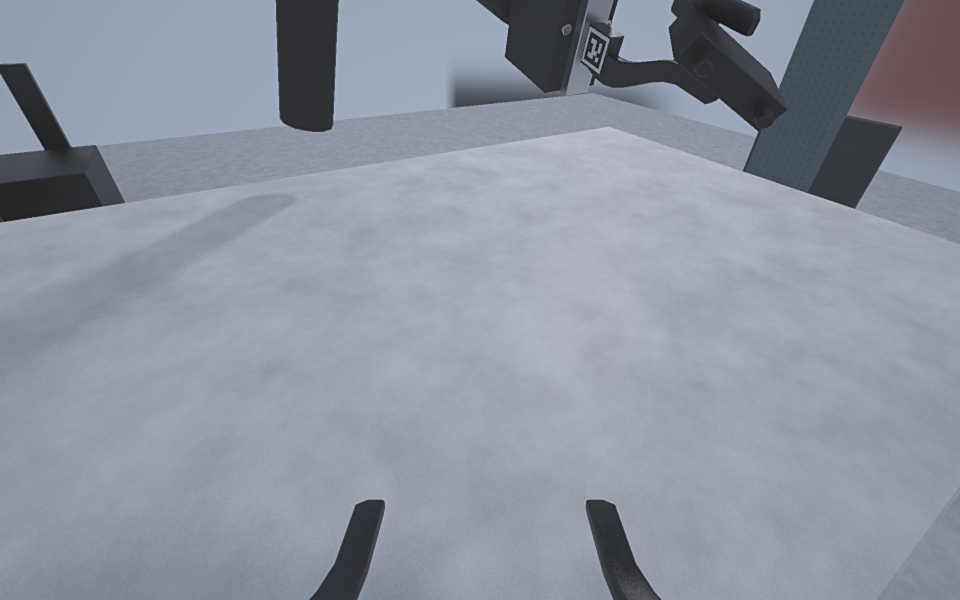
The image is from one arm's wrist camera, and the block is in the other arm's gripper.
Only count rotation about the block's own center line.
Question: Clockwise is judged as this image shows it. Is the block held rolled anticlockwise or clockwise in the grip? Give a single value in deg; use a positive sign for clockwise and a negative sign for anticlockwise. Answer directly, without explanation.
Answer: 25
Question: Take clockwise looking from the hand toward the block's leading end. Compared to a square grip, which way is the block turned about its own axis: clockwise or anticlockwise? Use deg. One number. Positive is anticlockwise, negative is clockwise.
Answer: 25
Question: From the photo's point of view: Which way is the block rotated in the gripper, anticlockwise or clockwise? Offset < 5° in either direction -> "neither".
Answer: Clockwise
